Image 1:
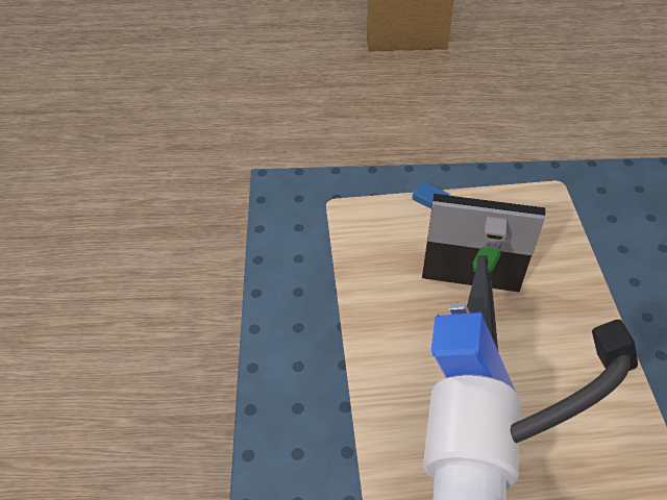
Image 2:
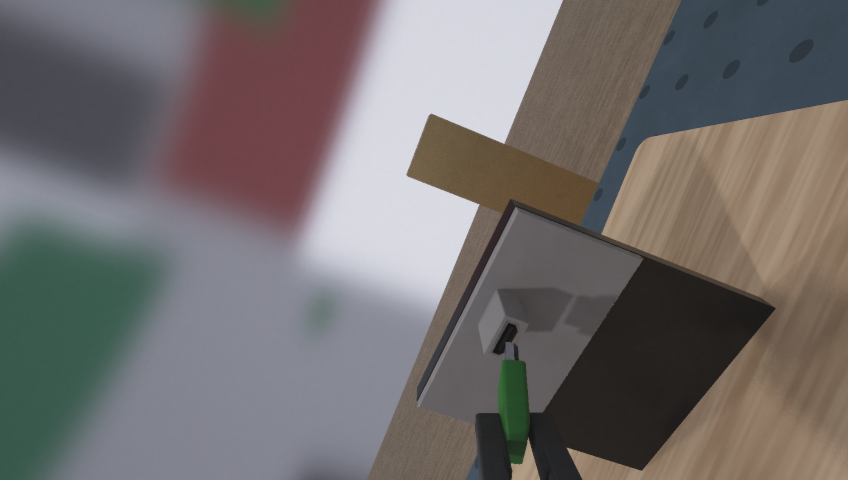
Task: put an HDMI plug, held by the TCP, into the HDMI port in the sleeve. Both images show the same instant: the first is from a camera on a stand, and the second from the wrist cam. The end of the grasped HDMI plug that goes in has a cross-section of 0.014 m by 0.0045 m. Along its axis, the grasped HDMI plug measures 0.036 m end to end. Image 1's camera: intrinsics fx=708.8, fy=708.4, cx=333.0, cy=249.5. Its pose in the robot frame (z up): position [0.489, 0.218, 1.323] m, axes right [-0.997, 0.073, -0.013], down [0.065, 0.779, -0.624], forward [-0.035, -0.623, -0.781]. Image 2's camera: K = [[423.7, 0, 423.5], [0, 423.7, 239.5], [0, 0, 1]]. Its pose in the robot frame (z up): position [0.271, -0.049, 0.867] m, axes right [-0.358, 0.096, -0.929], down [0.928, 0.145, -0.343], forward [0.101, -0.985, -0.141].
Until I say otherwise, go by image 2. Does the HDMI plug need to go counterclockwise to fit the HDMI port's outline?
No

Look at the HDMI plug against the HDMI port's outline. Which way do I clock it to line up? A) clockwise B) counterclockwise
A

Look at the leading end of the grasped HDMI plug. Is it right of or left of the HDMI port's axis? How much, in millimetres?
0.0 mm

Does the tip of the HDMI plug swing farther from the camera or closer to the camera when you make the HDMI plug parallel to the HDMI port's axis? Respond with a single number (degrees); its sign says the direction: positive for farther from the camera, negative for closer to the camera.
+13

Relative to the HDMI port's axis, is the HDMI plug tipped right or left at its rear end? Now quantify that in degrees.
Left, 12°

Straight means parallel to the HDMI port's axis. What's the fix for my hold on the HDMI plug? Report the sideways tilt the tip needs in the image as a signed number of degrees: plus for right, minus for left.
-12°
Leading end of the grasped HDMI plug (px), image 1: [494, 244]
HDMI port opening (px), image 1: [494, 237]
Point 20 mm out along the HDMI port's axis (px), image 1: [493, 253]
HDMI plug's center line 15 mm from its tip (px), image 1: [488, 255]
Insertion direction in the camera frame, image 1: [0.19, -0.77, 0.61]
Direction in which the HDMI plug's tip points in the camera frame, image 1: [0.48, -0.68, 0.55]
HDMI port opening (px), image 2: [506, 339]
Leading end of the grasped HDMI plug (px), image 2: [510, 354]
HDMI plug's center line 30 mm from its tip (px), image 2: [513, 434]
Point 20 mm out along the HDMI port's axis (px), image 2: [516, 375]
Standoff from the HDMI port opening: 8.7 mm
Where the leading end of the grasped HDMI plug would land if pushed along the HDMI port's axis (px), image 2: [506, 339]
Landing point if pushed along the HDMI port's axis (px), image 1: [494, 237]
